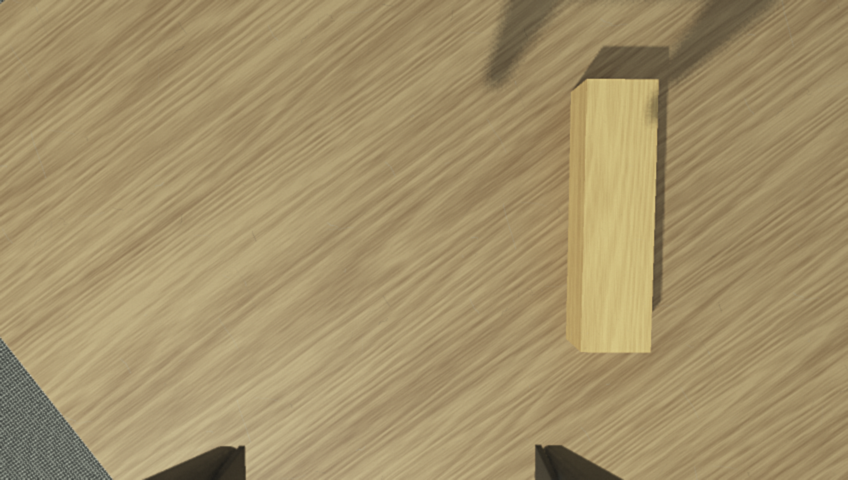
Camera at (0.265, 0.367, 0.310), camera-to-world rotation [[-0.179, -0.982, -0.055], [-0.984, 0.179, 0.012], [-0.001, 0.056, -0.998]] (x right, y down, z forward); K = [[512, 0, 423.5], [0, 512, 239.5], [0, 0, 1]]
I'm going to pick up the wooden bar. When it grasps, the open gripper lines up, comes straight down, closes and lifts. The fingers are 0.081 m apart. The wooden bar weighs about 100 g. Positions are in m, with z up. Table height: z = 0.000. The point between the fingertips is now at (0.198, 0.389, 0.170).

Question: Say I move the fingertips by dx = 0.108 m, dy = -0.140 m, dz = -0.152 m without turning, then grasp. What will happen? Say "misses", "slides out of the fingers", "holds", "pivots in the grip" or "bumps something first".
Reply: holds
